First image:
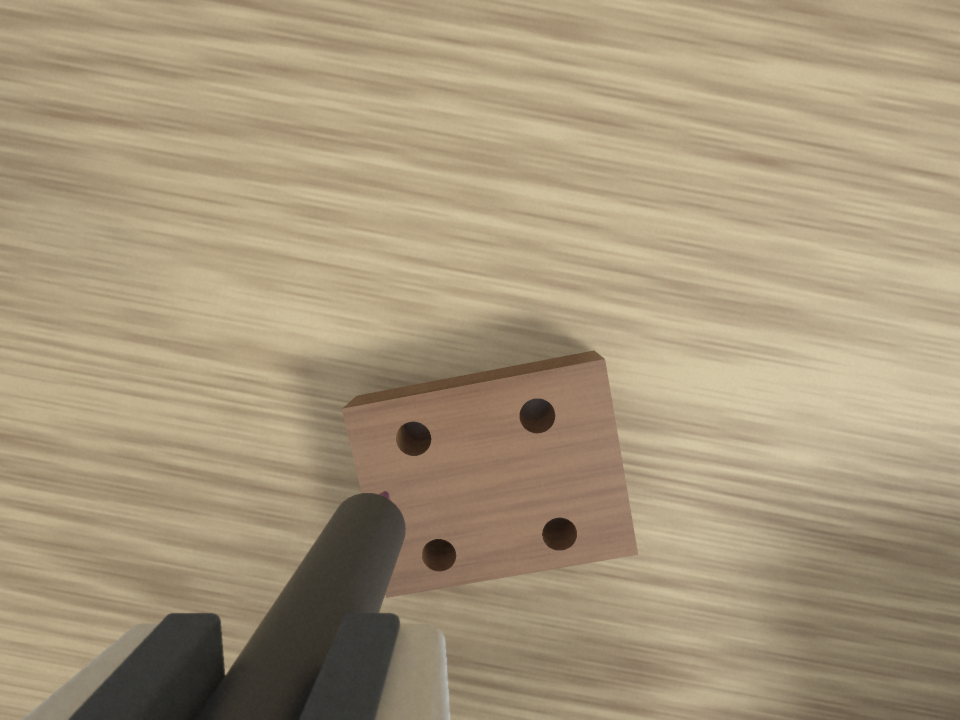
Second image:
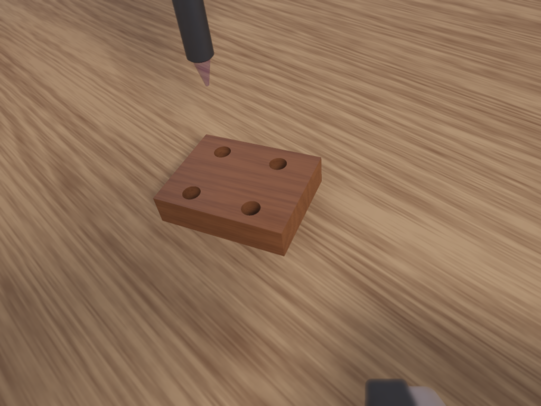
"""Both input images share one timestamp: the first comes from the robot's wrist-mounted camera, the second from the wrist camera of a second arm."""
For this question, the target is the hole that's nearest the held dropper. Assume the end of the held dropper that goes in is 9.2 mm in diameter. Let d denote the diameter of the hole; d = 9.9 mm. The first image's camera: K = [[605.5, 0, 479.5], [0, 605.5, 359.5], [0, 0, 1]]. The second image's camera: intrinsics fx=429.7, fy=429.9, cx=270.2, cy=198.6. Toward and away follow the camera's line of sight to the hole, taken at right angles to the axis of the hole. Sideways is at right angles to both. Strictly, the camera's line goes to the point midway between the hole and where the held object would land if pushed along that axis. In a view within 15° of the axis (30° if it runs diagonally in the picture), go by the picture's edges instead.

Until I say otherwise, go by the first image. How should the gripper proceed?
It's lined up and straight, so guide it straight in.

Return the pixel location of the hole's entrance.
(413, 438)

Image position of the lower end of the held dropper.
(385, 495)

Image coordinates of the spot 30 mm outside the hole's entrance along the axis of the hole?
(395, 474)

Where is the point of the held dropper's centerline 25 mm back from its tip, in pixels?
(357, 550)

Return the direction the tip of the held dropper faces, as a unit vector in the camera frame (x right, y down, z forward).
[0.03, -0.15, 0.99]

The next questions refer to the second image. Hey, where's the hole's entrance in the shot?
(222, 151)

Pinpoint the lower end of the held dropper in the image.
(207, 85)

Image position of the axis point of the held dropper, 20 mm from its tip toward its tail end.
(198, 47)

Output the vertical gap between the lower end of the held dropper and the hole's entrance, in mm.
43

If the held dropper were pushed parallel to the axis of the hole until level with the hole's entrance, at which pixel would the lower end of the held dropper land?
(222, 151)

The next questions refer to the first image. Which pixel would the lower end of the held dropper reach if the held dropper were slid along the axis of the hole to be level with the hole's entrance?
(413, 438)

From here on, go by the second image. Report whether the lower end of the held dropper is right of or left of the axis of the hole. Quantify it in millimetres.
0 mm
